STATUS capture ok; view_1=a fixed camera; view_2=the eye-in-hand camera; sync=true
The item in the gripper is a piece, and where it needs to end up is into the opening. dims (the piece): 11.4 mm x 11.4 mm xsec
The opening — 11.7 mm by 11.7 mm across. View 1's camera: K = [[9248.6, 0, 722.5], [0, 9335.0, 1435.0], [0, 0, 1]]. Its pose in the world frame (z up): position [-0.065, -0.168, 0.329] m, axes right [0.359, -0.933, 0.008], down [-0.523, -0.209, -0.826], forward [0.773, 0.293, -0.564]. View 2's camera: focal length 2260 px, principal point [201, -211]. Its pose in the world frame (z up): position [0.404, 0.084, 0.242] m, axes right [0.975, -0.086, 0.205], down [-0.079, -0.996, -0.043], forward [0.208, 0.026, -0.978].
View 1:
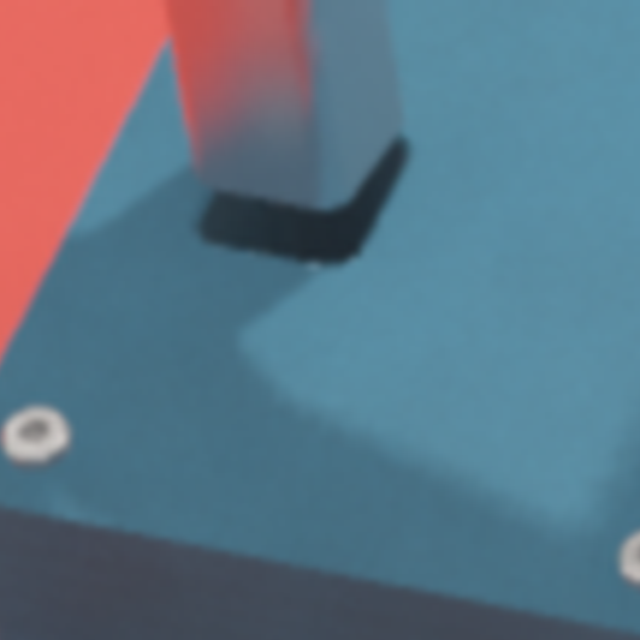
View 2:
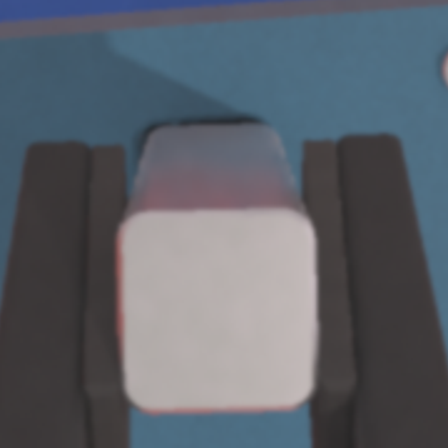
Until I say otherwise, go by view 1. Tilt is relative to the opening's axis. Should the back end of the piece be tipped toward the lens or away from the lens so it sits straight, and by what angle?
Toward the lens, 8.9°
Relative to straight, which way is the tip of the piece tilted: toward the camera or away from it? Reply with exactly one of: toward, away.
toward
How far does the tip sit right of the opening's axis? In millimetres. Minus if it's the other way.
0.5
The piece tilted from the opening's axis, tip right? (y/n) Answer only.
no
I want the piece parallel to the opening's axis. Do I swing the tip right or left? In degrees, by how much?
2.4° right
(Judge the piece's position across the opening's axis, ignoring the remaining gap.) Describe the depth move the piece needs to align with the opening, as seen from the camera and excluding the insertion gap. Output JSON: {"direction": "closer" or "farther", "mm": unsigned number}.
{"direction": "closer", "mm": 0.9}
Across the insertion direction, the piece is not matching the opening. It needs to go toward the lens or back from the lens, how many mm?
Toward the lens, 0.9 mm.
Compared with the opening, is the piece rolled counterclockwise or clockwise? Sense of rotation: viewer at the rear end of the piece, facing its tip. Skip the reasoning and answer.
clockwise
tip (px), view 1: [300, 151]
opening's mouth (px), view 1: [301, 187]
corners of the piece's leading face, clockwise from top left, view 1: [262, 86], [414, 115], [339, 217], [186, 186]
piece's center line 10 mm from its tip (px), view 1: [279, 26]
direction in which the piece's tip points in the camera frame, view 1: [0.10, 0.71, 0.70]
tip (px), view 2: [214, 192]
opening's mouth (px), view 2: [206, 189]
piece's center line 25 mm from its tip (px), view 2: [215, 229]
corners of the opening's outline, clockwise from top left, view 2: [134, 125], [268, 116], [280, 254], [146, 261]
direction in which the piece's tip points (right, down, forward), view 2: [0.00, 0.07, 1.00]
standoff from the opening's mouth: 2.4 mm
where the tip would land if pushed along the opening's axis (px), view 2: [218, 188]
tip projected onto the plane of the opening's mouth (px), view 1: [306, 176]
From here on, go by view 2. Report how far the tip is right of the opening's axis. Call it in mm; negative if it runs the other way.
1.0
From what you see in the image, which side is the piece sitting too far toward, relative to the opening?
The right
